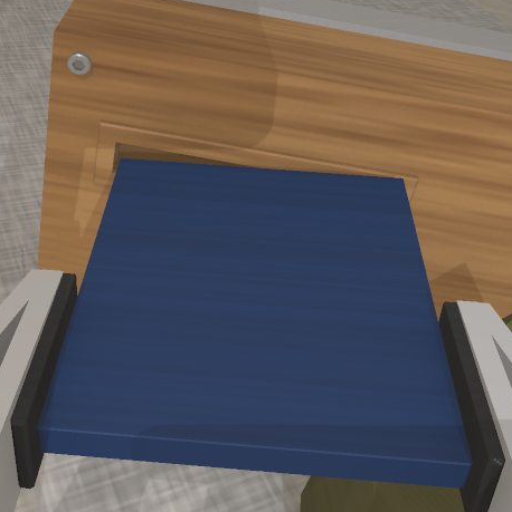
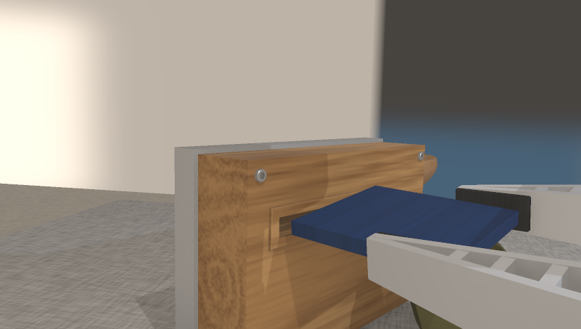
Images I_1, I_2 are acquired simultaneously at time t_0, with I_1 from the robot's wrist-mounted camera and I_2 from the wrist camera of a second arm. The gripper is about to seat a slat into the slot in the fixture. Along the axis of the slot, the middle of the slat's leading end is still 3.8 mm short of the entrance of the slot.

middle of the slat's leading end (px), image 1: (260, 178)
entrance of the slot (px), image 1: (252, 182)
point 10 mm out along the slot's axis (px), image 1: (251, 212)
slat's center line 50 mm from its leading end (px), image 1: (253, 391)
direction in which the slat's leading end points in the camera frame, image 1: [0.06, -0.51, 0.86]
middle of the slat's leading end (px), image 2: (337, 207)
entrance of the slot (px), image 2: (328, 215)
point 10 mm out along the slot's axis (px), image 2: (348, 220)
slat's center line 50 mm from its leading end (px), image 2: (459, 234)
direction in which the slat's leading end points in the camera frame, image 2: [-0.75, -0.12, 0.65]
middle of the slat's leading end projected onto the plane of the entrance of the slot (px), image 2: (329, 206)
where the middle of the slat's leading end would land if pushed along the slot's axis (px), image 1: (260, 167)
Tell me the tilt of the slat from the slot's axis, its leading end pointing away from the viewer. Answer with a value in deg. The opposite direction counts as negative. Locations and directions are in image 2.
-0.6
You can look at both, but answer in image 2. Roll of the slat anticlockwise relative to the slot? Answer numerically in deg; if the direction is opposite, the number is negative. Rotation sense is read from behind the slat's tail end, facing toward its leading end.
7.3
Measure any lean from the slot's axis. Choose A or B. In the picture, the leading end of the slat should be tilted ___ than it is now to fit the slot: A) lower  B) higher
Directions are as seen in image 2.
A
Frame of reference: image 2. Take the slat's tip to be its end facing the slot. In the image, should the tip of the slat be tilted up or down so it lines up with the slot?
down
